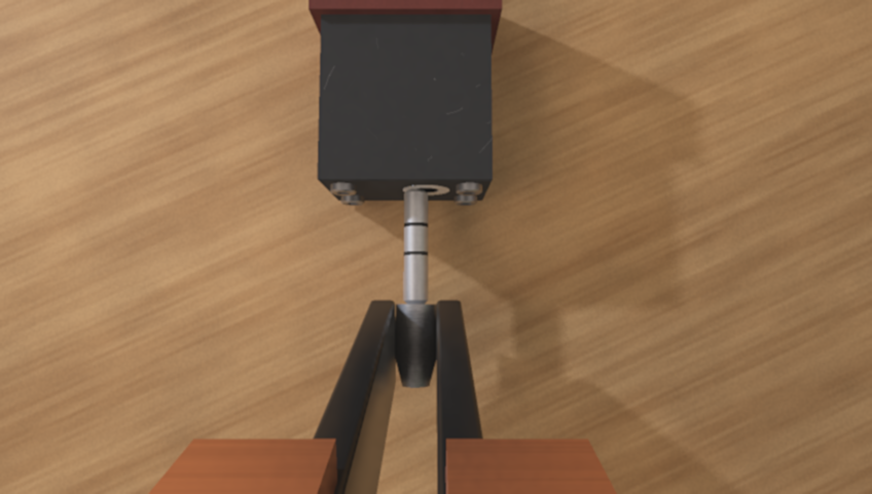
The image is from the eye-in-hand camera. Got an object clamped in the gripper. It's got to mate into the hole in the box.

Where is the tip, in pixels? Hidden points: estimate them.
x=416, y=190
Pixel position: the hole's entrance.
x=426, y=190
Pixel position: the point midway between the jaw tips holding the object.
x=416, y=340
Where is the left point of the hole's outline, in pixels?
x=413, y=190
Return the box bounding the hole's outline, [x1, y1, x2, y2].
[413, 187, 438, 192]
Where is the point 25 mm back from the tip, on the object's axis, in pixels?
x=415, y=284
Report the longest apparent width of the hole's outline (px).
25 px
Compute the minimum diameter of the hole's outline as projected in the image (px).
5 px
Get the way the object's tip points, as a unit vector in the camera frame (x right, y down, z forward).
[0.00, -0.99, 0.12]
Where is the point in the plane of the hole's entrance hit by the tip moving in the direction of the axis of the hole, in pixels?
x=416, y=189
